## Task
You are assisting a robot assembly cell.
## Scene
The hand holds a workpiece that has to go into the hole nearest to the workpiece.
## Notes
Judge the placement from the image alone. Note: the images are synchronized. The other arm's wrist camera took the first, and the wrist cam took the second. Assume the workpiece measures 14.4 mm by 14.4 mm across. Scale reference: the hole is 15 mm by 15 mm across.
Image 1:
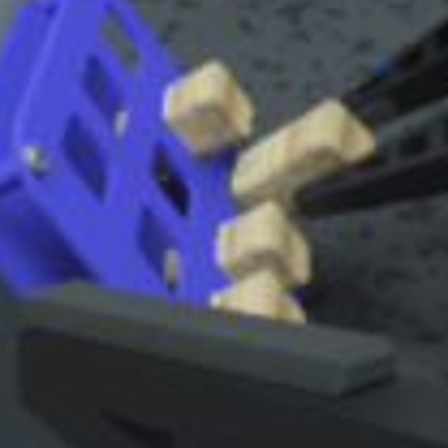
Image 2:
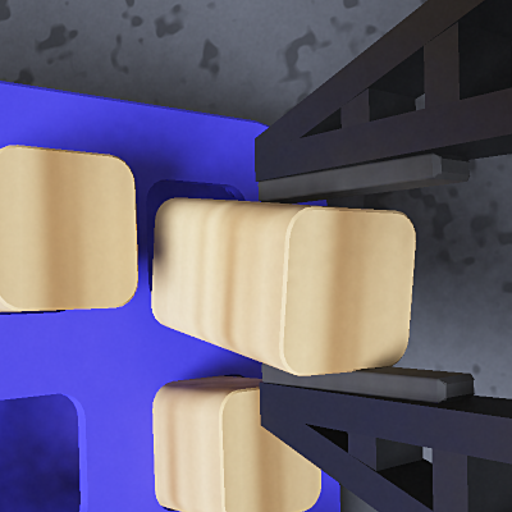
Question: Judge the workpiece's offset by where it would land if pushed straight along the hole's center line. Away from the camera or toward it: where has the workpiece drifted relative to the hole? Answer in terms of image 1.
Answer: Toward it
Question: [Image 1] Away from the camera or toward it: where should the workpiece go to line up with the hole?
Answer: Away from it
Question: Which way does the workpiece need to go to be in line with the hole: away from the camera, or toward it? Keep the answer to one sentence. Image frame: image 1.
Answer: It needs to go away from the camera.
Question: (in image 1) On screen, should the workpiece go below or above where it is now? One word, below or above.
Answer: below
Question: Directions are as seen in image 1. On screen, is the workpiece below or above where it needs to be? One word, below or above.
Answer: above
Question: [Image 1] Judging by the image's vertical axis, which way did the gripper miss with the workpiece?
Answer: Up
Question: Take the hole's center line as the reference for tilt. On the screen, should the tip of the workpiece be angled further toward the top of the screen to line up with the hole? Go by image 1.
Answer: Yes
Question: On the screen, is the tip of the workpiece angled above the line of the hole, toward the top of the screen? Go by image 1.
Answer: No
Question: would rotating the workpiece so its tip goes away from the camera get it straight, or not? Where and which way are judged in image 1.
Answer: no
